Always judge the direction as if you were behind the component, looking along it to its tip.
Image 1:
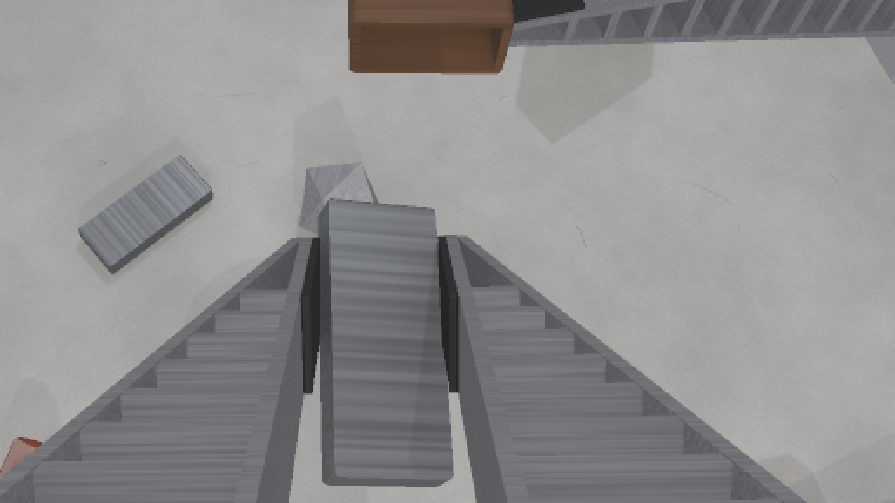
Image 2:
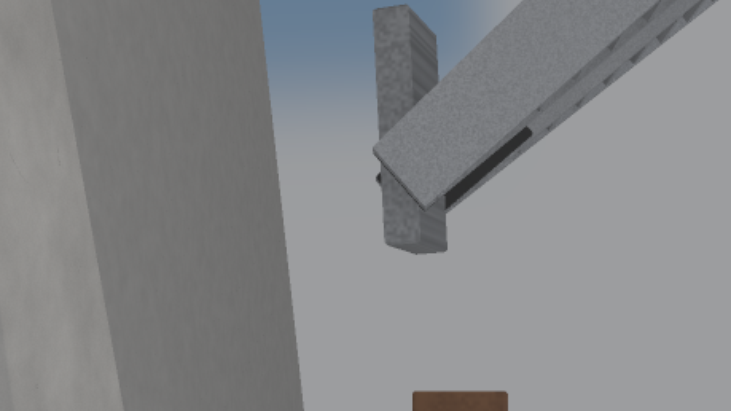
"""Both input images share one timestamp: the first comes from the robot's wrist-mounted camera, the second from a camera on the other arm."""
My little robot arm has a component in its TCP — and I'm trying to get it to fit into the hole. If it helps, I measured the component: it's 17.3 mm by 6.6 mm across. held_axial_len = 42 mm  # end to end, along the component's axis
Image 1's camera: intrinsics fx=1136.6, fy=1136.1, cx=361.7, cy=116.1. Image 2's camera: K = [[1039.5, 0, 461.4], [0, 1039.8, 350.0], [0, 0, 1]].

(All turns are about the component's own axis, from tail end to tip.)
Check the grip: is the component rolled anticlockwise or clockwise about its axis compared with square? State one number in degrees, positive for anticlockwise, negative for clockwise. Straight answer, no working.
-18.1
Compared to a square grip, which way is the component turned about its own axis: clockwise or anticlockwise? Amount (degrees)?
clockwise, 18.1 degrees
